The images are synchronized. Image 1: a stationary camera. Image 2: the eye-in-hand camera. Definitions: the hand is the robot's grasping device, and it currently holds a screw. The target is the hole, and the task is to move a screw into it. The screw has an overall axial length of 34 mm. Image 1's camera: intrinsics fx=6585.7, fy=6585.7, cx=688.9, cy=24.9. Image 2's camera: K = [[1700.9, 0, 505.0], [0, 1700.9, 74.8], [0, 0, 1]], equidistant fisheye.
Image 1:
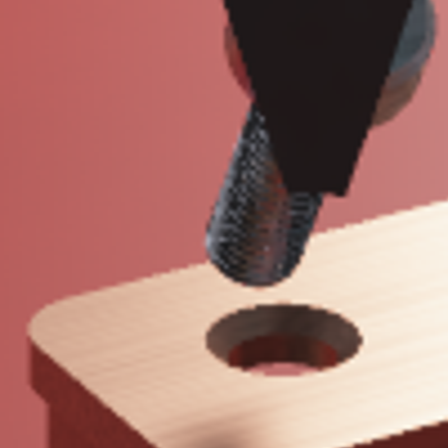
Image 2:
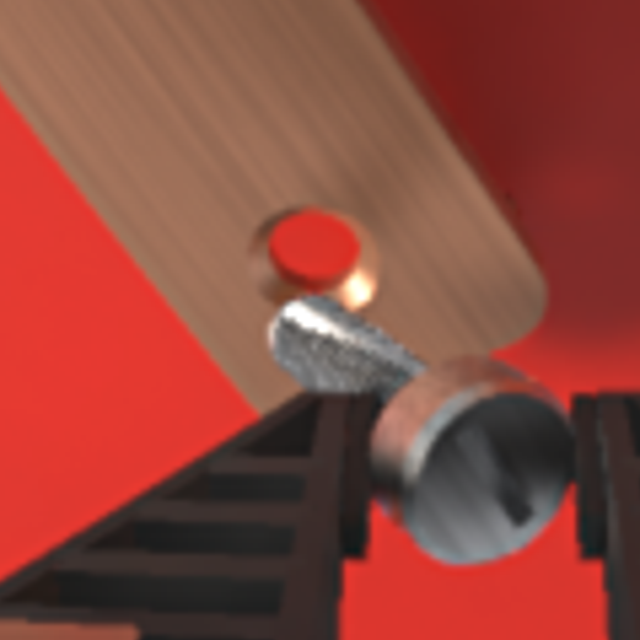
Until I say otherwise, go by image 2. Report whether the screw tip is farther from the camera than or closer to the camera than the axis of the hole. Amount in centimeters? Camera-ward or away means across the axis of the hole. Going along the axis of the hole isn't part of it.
Farther, 0.24 cm
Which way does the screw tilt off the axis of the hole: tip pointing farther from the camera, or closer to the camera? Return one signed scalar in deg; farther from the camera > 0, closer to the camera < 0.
+18.2
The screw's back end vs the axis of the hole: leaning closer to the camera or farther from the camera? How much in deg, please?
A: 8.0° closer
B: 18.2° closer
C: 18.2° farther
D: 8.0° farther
B
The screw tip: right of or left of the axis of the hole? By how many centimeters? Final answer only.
Right, 0.05 cm
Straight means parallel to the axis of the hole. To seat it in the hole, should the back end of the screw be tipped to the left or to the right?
left
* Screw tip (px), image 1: (252, 248)
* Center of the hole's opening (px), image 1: (283, 339)
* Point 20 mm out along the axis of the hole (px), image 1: (285, 111)
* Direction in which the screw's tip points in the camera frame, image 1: [-0.24, 0.56, 0.79]
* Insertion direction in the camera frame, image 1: [-0.03, 0.91, 0.42]
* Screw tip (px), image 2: (307, 333)
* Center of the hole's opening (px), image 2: (313, 262)
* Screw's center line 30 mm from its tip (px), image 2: (471, 458)
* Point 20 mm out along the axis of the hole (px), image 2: (293, 388)
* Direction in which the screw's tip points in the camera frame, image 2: [-0.51, -0.19, 0.84]
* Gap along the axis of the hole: 0.81 cm
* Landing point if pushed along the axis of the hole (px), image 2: (315, 285)
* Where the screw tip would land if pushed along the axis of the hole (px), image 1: (252, 339)
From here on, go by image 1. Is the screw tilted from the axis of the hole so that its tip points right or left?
Left
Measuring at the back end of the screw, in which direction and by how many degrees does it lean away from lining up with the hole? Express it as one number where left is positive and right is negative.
-10.9°
